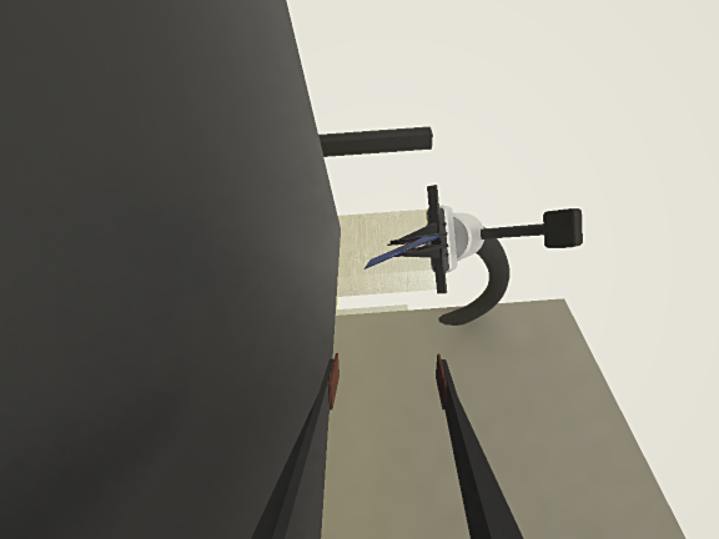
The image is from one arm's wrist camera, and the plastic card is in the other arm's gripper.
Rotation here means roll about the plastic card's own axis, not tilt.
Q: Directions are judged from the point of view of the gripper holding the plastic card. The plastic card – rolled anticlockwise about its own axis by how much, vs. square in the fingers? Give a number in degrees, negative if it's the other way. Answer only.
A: -17.0
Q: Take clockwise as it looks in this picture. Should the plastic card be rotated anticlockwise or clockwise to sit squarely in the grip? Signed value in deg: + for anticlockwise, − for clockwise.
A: -17.0
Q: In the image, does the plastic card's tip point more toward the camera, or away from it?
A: Toward
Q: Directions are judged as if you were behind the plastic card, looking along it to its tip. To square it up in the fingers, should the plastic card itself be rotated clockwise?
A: No
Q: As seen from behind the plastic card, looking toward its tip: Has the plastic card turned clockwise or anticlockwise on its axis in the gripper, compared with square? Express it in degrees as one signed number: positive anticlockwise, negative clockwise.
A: -17.0
